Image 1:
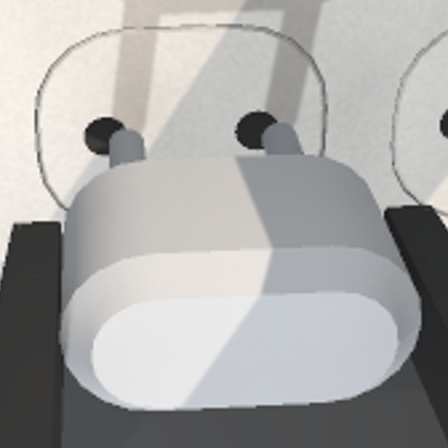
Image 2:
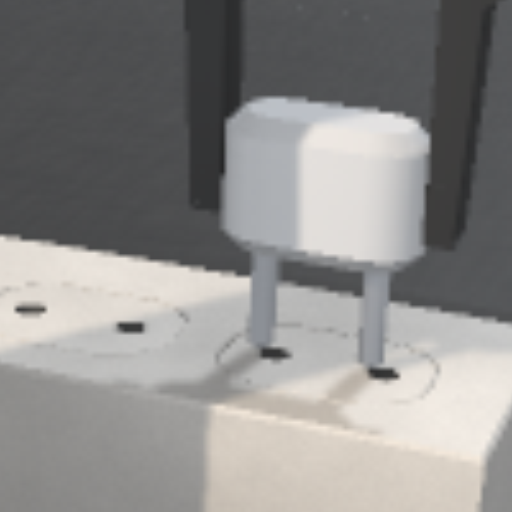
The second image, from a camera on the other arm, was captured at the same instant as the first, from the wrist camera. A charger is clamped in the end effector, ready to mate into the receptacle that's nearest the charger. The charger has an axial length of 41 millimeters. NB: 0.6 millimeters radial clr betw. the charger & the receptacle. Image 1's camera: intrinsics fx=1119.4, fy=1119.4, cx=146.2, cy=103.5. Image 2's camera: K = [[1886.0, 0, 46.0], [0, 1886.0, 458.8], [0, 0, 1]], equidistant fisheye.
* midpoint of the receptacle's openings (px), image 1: (181, 133)
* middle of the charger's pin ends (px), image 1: (202, 139)
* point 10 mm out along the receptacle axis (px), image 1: (188, 174)
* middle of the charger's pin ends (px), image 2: (314, 353)
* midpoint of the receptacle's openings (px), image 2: (328, 363)
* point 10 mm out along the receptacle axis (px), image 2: (333, 307)
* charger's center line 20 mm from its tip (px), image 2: (323, 241)
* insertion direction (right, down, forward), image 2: [-0.02, 0.90, 0.43]
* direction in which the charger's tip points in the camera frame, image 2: [-0.01, 0.89, 0.45]
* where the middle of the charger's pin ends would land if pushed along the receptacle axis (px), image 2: (314, 360)
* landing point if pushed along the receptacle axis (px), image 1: (201, 134)
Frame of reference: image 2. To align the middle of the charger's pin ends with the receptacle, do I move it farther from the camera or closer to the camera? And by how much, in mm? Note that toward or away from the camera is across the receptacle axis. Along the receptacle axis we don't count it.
1 mm closer
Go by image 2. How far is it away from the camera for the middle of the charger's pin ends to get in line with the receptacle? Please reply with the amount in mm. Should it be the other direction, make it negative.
-1
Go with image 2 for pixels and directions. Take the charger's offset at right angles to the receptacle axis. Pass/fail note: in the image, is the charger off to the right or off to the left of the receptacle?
Off to the left
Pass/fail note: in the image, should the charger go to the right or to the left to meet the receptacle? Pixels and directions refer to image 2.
To the right
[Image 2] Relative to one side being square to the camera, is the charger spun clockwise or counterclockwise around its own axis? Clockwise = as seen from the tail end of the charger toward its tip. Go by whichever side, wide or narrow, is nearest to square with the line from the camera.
clockwise
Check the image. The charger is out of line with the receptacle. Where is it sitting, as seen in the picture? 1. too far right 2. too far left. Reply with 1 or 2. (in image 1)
1
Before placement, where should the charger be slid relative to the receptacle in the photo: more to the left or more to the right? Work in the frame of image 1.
It should be slid more to the left.
